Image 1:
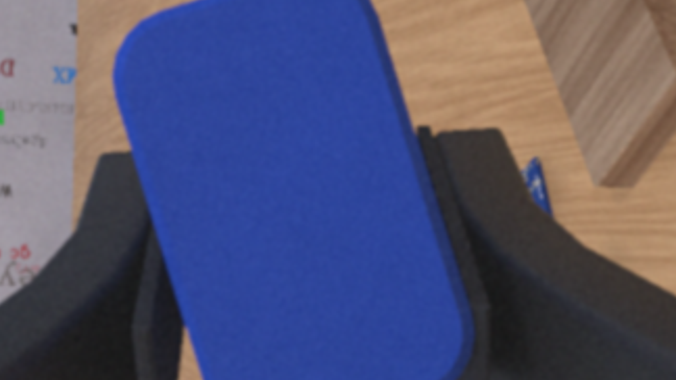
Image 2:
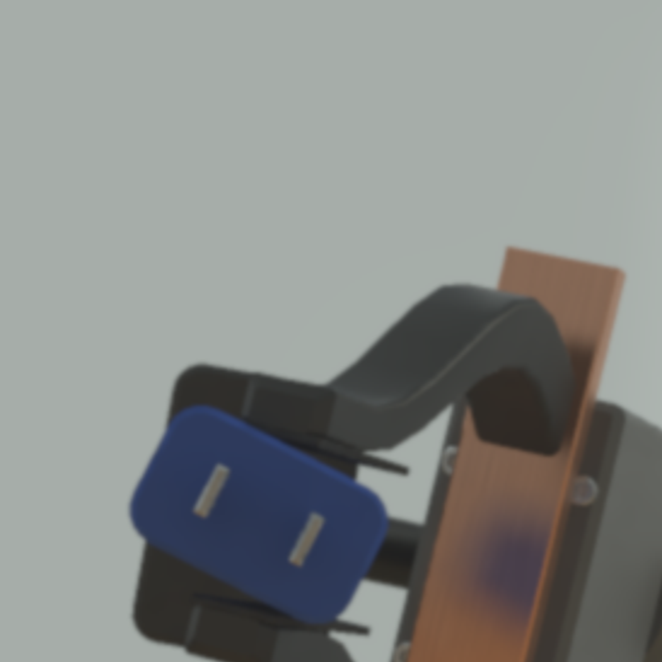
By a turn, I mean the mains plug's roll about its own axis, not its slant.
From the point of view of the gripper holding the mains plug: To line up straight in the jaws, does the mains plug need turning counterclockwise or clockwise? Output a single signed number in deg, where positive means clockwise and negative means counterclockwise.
14
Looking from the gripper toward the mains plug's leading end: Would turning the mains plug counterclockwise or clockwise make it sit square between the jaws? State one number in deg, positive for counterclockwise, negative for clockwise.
-14
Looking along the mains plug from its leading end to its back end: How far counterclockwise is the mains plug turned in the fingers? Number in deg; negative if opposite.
-14
